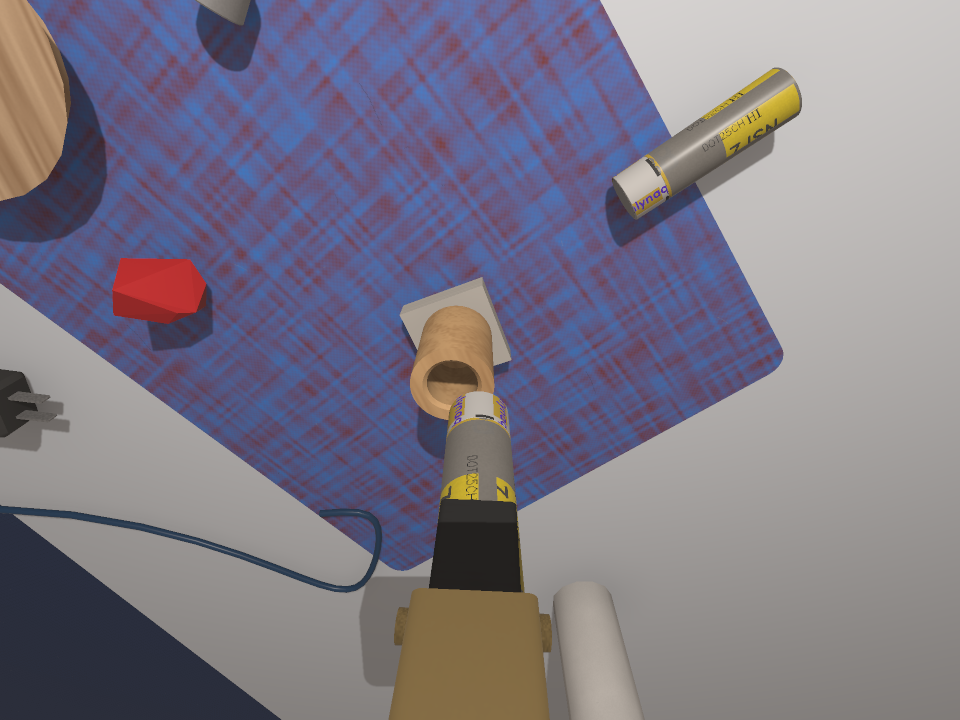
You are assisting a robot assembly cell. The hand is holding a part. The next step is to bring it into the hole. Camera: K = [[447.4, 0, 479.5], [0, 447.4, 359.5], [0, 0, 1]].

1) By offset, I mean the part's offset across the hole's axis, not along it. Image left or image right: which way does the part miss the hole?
Image right
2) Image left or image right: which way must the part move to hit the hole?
Image left
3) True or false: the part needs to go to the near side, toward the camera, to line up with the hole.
False
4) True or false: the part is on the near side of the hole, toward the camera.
True
